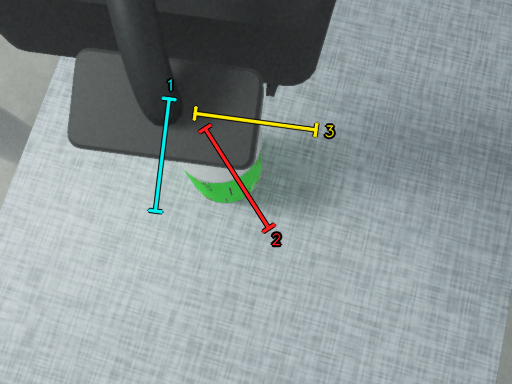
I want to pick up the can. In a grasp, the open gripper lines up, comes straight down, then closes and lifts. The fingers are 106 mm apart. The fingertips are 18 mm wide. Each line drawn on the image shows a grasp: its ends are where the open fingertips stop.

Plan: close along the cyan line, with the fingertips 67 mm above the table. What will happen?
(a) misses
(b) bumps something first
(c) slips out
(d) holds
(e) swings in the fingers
a
